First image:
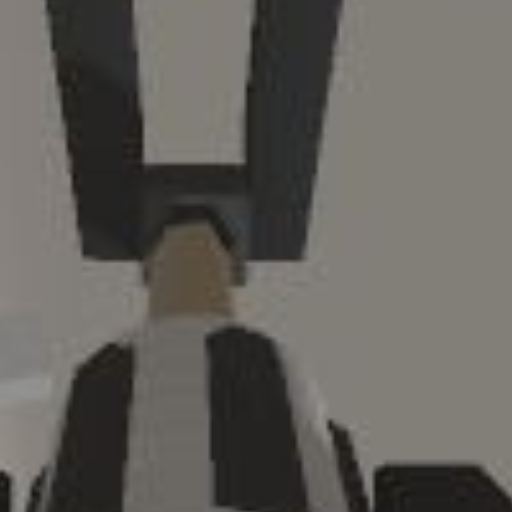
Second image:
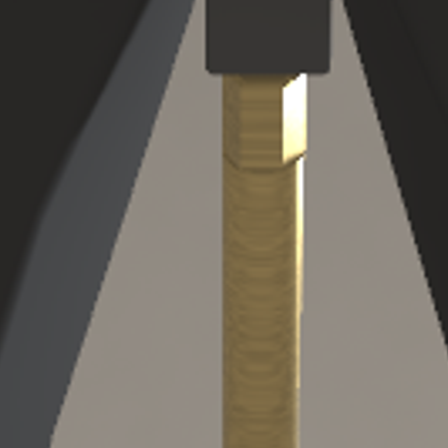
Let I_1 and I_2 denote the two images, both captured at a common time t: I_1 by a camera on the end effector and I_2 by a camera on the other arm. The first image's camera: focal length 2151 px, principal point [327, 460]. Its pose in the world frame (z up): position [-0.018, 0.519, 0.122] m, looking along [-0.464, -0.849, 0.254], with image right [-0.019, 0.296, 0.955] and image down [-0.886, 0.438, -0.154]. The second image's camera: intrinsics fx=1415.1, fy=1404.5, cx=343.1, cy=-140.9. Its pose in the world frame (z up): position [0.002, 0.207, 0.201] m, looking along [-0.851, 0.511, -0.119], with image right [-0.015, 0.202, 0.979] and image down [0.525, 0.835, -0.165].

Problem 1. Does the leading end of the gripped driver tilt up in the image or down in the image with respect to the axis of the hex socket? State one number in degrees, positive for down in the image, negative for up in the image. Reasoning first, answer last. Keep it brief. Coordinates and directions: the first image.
Leading end at [190, 256]
50 mm back along its center line: [192, 359]
If it were straight, that would be at [192, 359]
The difference has a component of 0.0 px down in the image
At about 10.75 px/mm, that's 0.0 / 10.75 = 0.0 mm
Its rear end leans asin(0.0 / 50) = 0° that way
Answer: 0
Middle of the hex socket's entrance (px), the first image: [193, 240]
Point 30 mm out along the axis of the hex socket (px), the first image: [195, 294]
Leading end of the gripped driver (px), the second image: [263, 65]
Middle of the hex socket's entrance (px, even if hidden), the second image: [268, 50]
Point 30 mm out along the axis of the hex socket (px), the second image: [265, 294]
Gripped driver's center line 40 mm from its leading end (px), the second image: [260, 378]
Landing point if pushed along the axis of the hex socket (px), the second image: [264, 44]
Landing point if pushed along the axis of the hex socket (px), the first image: [189, 251]
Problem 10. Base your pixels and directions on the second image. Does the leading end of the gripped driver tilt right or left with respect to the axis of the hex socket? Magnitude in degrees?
0°
